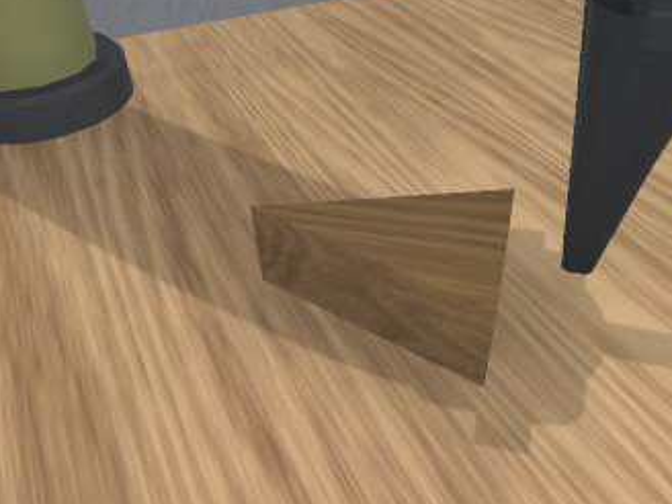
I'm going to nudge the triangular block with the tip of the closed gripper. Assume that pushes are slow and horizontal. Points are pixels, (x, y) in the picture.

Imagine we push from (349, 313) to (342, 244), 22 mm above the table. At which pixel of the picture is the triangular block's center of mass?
(415, 269)

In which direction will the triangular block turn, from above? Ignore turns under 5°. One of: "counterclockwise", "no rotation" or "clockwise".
clockwise
